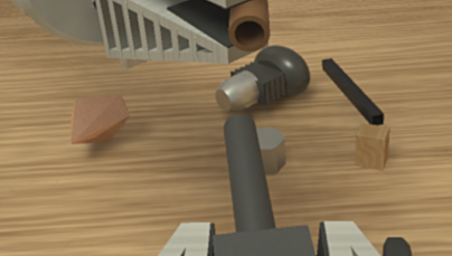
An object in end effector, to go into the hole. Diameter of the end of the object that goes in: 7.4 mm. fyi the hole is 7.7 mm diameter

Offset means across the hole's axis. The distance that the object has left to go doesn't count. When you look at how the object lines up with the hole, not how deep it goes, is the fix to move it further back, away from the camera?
No
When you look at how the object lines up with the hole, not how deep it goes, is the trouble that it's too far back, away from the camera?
Yes
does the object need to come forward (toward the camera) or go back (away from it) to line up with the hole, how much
forward, 10.4 mm
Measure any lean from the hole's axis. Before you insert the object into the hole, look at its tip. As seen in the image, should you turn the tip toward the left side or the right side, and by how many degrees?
The right side, 7 degrees
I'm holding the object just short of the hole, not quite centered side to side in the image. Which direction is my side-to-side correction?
Rightward.
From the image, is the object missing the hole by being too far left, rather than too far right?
Yes
